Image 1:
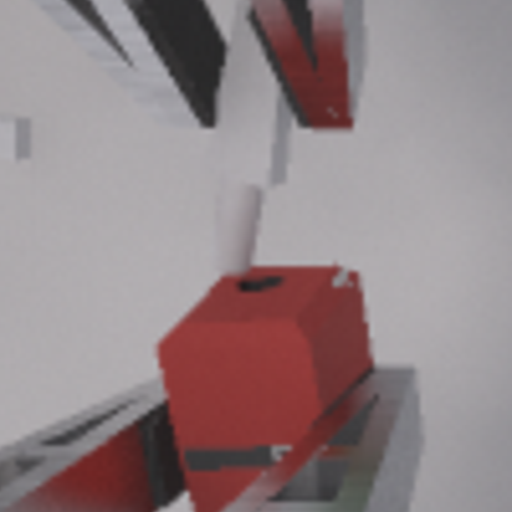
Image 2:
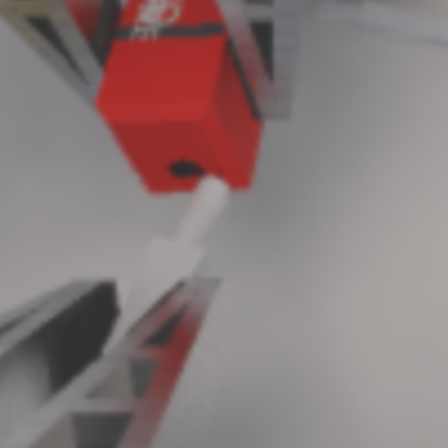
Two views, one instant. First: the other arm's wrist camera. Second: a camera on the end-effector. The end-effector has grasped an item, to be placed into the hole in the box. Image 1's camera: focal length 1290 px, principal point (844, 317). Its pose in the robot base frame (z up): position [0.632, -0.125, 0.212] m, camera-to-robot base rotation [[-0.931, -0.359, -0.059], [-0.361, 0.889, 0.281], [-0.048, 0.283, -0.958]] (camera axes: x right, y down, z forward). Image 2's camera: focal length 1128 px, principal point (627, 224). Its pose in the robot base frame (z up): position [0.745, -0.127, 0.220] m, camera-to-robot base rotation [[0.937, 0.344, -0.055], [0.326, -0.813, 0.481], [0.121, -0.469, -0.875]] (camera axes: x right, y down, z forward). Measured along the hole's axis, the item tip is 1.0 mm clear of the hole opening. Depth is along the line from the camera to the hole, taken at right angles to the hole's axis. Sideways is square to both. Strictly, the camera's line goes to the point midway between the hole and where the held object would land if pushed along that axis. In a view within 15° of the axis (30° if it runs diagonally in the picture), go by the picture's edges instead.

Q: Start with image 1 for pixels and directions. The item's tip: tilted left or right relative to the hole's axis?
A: Left
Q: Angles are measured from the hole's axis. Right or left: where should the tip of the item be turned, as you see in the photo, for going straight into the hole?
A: right
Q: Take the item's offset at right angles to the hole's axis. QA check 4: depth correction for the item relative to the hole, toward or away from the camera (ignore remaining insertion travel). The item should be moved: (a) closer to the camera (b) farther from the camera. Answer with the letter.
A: a
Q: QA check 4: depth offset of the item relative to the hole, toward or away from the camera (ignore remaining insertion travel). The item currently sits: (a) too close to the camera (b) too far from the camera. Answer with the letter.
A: b
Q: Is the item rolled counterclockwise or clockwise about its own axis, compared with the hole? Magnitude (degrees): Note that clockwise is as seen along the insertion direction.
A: Hard to tell from this view: probably between 29° clockwise and 9° counterclockwise. A closer look or another angle would help.
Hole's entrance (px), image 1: (260, 283)
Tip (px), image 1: (230, 268)
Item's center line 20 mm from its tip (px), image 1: (258, 79)
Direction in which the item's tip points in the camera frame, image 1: [-0.28, 0.92, 0.28]
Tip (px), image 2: (217, 184)
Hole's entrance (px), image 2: (187, 171)
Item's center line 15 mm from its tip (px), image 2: (166, 284)
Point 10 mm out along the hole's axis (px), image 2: (172, 234)
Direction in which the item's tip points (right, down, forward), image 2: [0.24, -0.84, 0.48]
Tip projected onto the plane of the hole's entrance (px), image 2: (218, 178)
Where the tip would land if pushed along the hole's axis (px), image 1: (231, 277)
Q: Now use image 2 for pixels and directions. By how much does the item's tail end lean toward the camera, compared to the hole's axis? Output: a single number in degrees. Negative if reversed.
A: -12
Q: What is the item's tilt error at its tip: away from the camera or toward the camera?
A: The tip is off by 12° toward the camera.
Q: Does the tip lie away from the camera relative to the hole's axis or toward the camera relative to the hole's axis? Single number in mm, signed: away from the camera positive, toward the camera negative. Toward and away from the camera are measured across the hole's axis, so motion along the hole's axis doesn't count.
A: +0.2
